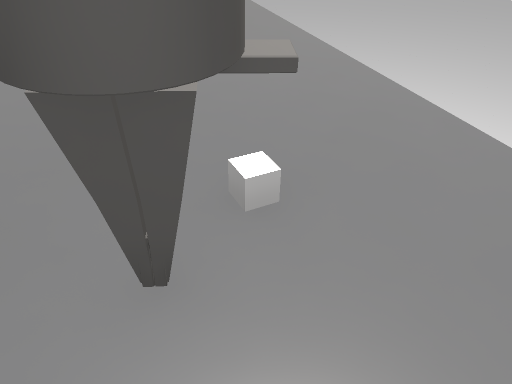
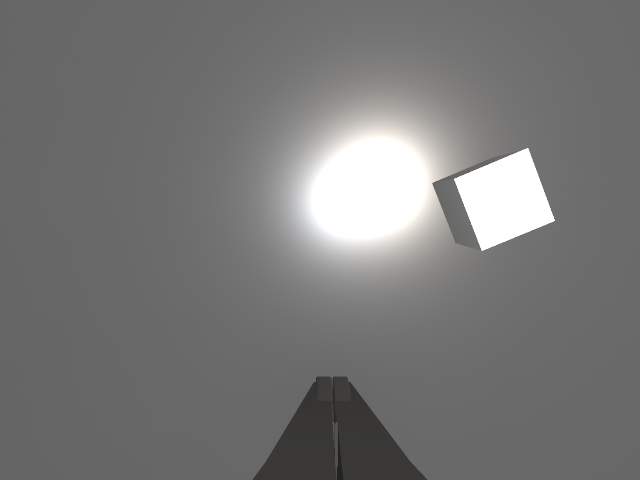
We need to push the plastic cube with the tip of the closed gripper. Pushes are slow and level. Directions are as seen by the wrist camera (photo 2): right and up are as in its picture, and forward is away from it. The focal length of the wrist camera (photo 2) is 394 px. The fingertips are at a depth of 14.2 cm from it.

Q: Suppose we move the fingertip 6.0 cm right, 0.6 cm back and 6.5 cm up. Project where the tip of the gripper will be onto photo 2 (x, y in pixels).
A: [508, 216]

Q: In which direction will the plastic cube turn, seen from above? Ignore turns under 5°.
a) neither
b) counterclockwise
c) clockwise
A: b

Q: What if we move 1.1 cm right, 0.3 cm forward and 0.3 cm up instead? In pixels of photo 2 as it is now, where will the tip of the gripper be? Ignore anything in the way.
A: [361, 389]

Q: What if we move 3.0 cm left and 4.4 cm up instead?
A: [247, 276]
